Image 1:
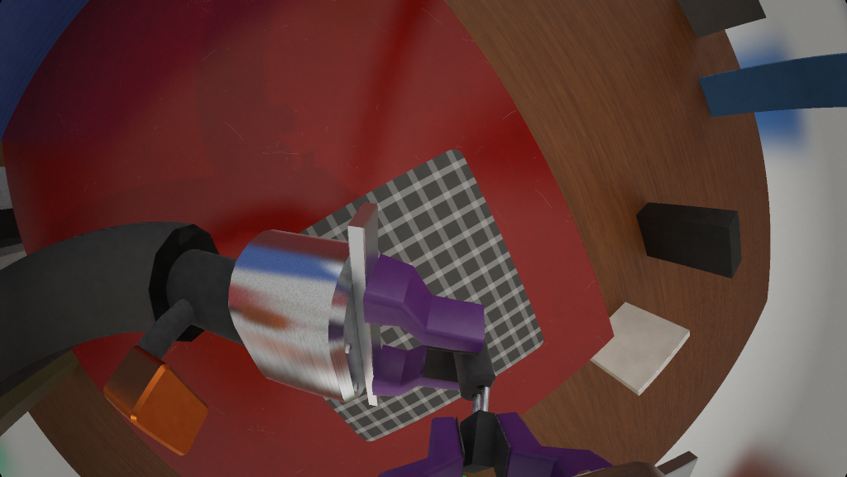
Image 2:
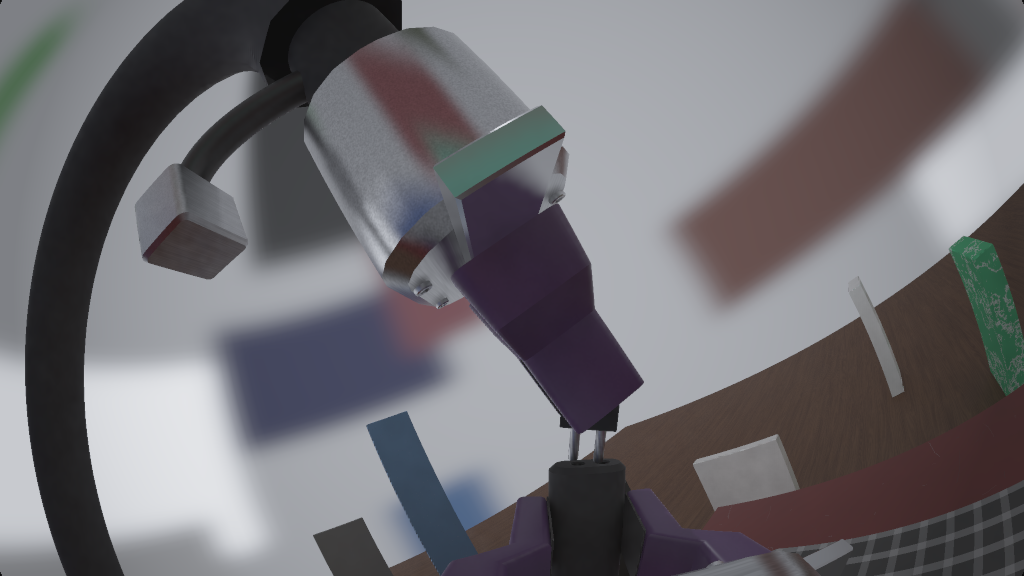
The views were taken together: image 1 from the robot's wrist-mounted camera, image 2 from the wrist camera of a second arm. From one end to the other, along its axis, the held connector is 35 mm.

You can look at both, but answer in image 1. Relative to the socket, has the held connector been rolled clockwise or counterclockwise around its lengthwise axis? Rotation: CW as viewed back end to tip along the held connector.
Clockwise
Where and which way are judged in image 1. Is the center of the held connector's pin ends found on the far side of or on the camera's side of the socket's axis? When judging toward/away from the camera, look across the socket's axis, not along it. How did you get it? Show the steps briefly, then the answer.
Image 1: tip at x=481, y=392, socket at x=478, y=391
Image 2: tip at x=585, y=459, socket at x=590, y=462
Let g be the gap along the axis, d the offset away from image 1's camera, and s the offset to the right in image 1
s ≈ 1.4 mm
In image 1 it looks 0.4 mm out along the axis: 0.91 g + 0.42 d = 0.4
In image 2 it looks -1.6 mm across the axis (right is positive): 0.88 d - 0.48 s = -1.6
Solving: g = 0.9 mm, d = -1.1 mm
Answer: Camera's side
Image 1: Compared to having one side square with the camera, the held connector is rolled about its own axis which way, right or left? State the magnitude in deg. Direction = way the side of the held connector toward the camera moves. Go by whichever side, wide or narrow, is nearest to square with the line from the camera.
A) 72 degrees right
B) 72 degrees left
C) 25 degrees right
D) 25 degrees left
C
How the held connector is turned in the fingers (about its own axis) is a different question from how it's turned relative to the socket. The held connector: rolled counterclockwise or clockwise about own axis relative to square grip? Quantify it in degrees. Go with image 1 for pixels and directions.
Clockwise, 18 degrees
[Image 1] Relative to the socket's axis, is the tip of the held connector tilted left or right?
Right
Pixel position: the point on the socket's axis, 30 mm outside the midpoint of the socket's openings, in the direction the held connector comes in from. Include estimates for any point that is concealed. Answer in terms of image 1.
x=491, y=455
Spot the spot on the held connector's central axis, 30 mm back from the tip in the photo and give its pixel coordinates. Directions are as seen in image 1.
x=474, y=457
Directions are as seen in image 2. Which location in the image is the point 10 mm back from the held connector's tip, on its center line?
x=588, y=431
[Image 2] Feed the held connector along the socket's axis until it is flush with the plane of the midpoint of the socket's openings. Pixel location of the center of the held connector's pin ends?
x=585, y=462
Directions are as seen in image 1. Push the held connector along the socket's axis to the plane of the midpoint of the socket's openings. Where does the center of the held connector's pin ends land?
x=481, y=390
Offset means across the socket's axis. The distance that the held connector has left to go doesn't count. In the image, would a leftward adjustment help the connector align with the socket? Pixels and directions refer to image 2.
No
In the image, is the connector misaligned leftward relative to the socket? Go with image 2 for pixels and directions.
Yes
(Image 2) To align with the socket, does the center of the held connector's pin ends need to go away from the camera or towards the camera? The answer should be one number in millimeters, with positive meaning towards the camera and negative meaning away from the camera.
0.7
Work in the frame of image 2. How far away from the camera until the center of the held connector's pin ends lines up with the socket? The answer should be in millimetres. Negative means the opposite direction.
-0.7
